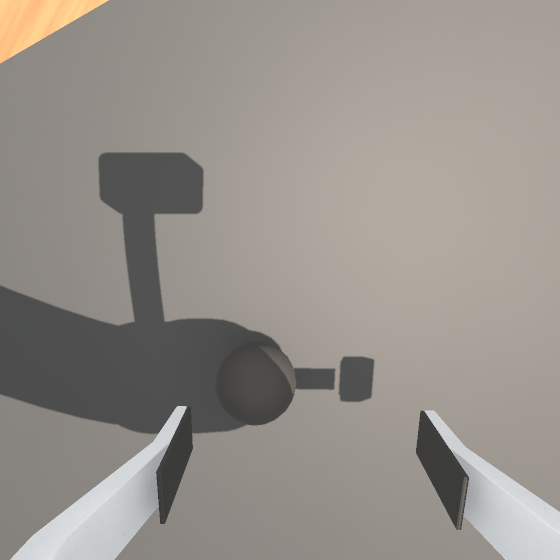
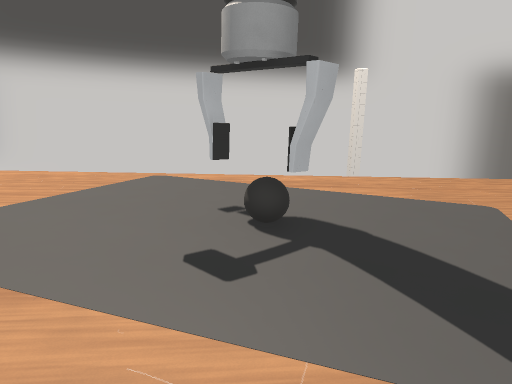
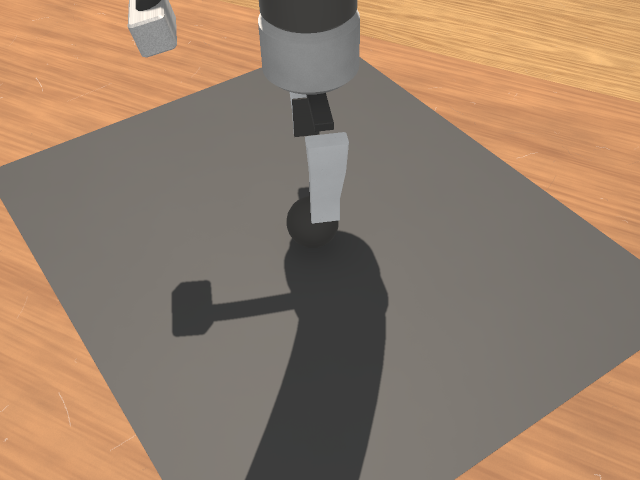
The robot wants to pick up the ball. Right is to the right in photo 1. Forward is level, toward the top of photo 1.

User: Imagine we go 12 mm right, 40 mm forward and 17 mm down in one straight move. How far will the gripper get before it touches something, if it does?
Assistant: All the way
